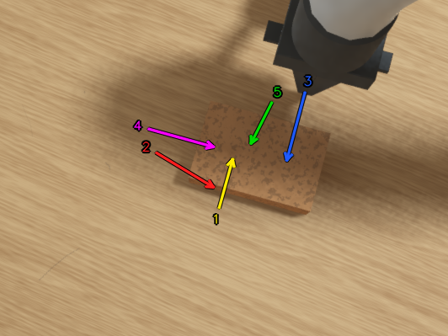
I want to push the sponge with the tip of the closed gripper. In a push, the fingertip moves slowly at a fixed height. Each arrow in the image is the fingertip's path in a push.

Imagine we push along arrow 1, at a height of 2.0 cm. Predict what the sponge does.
It slides, and turns clockwise by about 15° (seen from above).

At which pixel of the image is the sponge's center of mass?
(258, 158)

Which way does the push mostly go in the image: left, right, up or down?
up

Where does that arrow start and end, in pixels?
From (219, 207) to (232, 159)
